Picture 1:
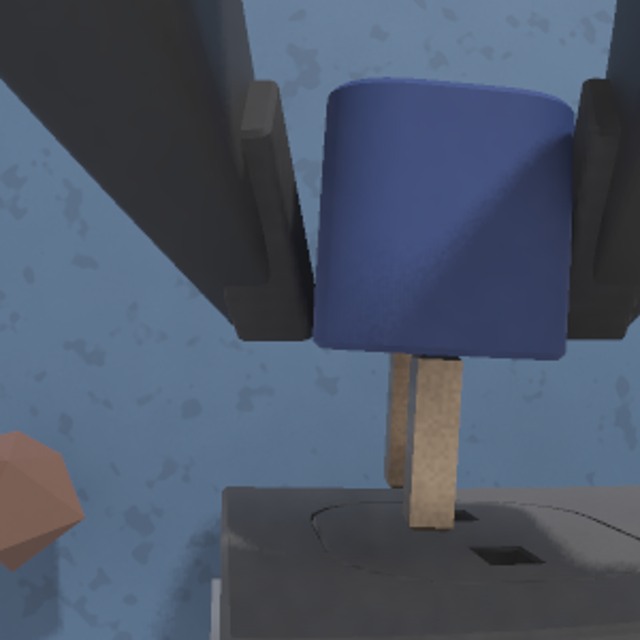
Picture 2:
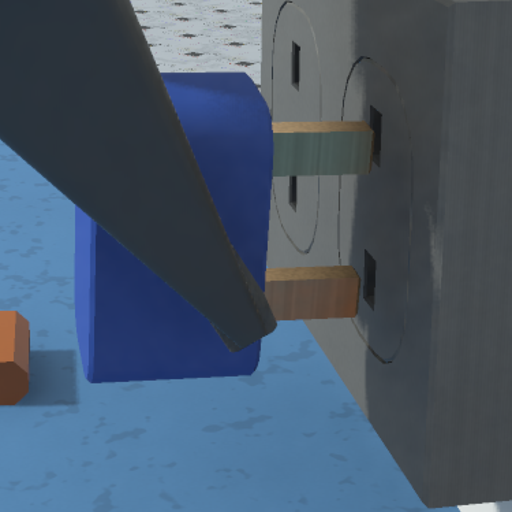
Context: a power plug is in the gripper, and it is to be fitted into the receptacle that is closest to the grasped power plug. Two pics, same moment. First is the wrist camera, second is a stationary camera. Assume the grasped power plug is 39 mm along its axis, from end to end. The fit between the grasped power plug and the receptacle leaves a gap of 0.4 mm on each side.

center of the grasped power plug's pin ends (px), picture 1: (413, 502)
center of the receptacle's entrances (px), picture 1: (475, 533)
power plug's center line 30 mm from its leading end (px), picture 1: (427, 219)
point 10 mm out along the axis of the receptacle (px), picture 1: (478, 442)
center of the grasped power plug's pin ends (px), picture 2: (363, 220)
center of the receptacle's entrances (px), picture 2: (372, 209)
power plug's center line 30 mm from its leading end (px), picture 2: (151, 227)
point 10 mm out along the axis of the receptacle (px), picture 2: (305, 213)
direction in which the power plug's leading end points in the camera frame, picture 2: [0.98, -0.02, 0.18]
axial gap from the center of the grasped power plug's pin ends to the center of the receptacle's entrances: 3.6 mm
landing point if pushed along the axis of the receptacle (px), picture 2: (387, 219)
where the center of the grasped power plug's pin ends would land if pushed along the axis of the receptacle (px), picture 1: (411, 535)
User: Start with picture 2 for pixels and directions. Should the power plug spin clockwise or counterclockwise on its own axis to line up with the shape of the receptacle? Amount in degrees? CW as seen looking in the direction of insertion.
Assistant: counterclockwise, 5°
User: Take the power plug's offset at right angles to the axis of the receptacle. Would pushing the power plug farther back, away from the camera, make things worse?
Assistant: No
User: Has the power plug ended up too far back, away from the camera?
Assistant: No
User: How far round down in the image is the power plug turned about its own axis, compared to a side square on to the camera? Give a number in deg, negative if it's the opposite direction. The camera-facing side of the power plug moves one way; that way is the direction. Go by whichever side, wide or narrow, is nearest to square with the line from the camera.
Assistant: 24
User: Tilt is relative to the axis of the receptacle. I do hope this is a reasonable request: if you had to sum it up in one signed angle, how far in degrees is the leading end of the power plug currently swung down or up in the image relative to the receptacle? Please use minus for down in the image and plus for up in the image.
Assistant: -2°
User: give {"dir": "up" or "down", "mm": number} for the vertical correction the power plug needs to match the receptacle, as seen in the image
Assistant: {"dir": "up", "mm": 1.6}
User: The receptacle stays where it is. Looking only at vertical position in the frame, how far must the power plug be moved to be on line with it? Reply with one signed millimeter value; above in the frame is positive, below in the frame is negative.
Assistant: +1.6 mm
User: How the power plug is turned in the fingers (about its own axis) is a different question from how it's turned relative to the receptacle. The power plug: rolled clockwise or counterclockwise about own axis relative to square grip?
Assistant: counterclockwise
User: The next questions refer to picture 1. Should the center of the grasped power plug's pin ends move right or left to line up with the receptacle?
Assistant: right
